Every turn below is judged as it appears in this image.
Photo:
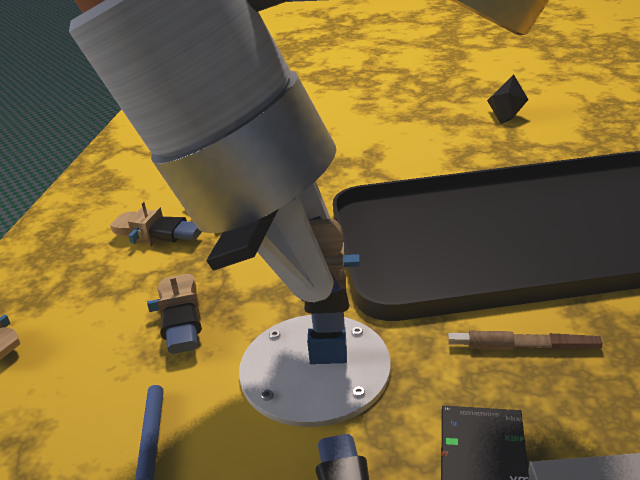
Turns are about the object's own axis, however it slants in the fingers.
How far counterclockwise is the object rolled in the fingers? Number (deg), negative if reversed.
11
